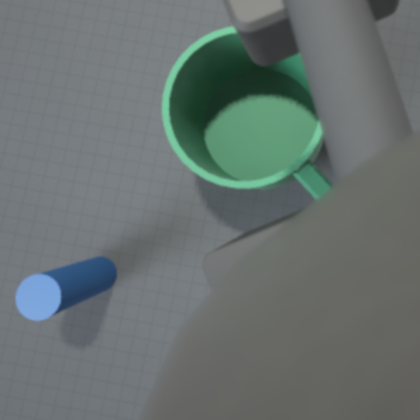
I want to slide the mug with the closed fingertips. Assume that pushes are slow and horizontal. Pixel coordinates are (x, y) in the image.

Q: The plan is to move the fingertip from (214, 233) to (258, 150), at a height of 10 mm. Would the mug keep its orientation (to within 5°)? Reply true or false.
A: true

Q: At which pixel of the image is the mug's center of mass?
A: (262, 126)

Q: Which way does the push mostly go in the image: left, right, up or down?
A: up
